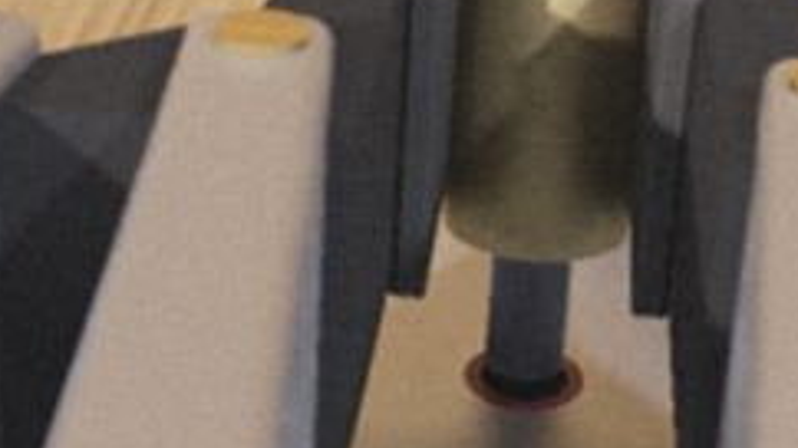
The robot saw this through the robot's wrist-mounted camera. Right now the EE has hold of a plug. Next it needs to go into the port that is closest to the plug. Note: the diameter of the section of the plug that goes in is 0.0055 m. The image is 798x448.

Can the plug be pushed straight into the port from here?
No. Swing the plug's tail end 6° closer to the camera, pivoting on its leading end. Then guide it straight in.
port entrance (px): (524, 377)
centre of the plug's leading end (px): (522, 372)
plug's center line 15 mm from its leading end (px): (540, 169)
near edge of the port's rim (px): (522, 401)
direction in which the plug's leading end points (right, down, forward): [-0.09, 0.96, 0.26]
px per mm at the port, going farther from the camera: 8.0
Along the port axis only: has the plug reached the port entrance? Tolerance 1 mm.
yes
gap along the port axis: 0.0004 m
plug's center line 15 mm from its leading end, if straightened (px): (539, 179)
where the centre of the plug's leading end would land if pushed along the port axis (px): (522, 377)
